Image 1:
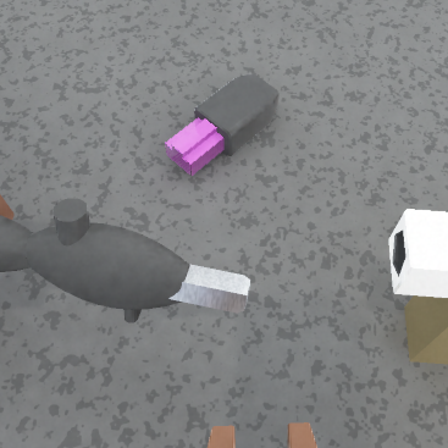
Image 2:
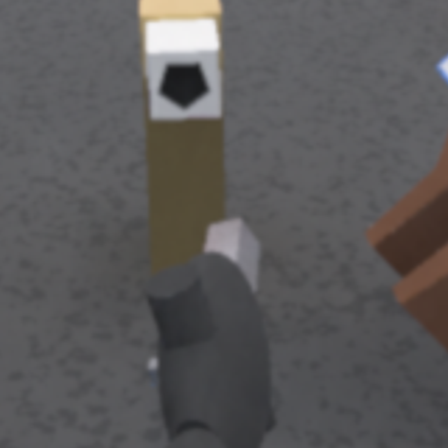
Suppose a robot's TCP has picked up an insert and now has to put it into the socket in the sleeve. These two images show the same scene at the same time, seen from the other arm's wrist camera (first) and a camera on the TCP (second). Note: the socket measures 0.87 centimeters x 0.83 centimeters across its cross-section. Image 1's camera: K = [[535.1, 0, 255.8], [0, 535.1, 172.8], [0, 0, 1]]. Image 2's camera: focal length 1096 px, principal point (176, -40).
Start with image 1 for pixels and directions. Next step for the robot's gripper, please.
Tilt the insert's tail end 7 degrees toward the bottom of the picture and 3 degrees toward the viewer, pivoting on its tip. Twist it 15 degrees clockwise, as seen from its tail end. Shift the insert 1.12 cm toward the top of the picture and 0.99 cm toward the viewer. Then slide it straight in.
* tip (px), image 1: (247, 295)
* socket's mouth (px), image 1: (398, 252)
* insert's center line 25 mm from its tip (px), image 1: (134, 272)
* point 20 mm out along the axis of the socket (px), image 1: (299, 244)
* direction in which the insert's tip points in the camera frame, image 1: [0.98, 0.19, -0.07]
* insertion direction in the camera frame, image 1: [1.00, 0.08, 0.01]
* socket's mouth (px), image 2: (183, 84)
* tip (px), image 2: (232, 237)
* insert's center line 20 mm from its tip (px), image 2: (222, 312)
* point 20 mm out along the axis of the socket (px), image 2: (186, 131)
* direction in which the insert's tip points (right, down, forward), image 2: [0.12, -0.27, 0.96]
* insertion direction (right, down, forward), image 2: [-0.02, -0.26, 0.97]
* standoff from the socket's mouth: 2.93 cm
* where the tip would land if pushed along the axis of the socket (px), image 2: (221, 154)
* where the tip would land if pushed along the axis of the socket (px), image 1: (384, 305)
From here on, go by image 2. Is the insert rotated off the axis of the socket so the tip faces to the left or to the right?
right
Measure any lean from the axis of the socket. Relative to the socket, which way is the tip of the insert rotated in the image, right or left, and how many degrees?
Right, 8 degrees
